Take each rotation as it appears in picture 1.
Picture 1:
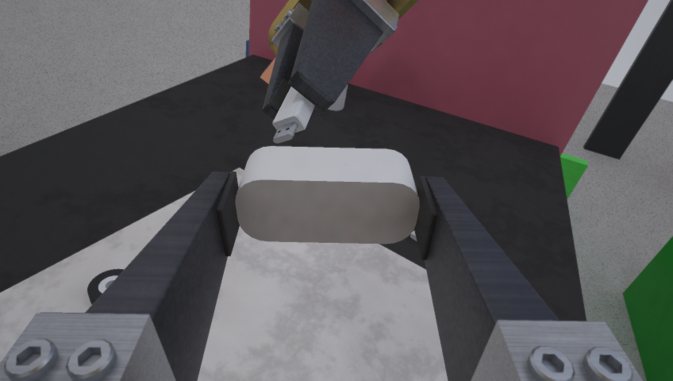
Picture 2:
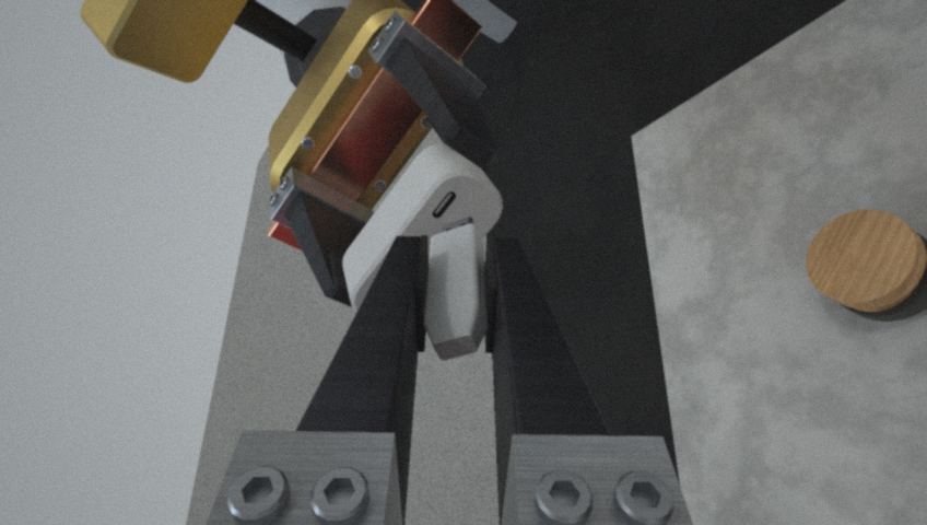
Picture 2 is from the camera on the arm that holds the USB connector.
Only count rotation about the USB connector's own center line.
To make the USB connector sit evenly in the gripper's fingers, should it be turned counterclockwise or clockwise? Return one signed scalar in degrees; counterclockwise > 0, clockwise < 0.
22

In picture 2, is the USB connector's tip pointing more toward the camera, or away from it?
away

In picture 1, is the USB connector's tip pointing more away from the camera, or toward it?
toward

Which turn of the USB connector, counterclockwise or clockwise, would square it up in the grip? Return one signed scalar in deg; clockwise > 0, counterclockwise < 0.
-22
